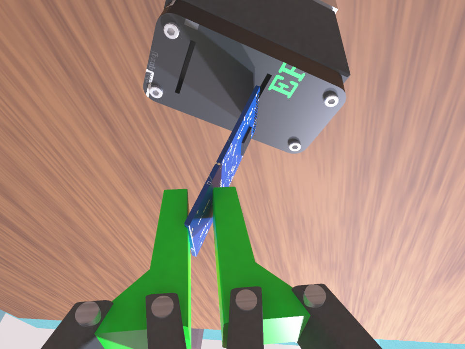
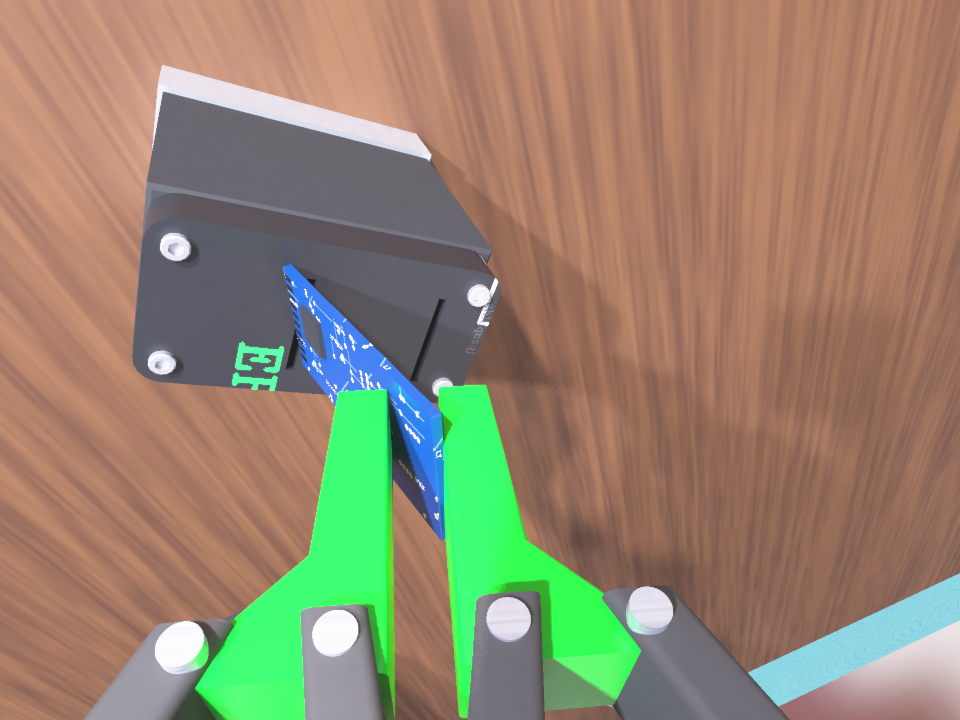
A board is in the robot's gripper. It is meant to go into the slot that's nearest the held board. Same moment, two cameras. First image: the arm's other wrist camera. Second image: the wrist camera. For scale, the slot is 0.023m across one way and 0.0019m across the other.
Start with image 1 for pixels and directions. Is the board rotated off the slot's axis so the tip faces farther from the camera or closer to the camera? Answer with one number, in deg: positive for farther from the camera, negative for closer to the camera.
-6

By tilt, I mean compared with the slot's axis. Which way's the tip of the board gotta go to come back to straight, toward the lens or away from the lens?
Away

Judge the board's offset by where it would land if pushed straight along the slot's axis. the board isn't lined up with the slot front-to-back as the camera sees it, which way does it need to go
forward, toward the camera

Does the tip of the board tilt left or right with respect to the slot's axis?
Right

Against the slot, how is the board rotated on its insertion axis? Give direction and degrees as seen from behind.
Anticlockwise 20°

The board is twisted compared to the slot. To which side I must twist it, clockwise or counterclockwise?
Clockwise
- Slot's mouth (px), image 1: x=256, y=98
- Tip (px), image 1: x=255, y=108
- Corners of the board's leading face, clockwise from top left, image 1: x=256, y=84, x=260, y=85, x=255, y=129, x=252, y=128
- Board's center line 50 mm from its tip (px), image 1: x=204, y=214
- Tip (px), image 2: x=296, y=316
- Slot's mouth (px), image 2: x=300, y=326
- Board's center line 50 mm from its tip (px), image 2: x=409, y=444
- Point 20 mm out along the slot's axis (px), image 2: x=311, y=384
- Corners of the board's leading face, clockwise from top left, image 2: x=282, y=265, x=290, y=263, x=309, y=361, x=302, y=364
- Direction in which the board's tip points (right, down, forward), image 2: [-0.53, -0.44, 0.73]
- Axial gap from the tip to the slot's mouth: 2 mm
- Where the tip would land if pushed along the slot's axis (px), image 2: x=296, y=312
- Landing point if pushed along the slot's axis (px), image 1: x=256, y=106
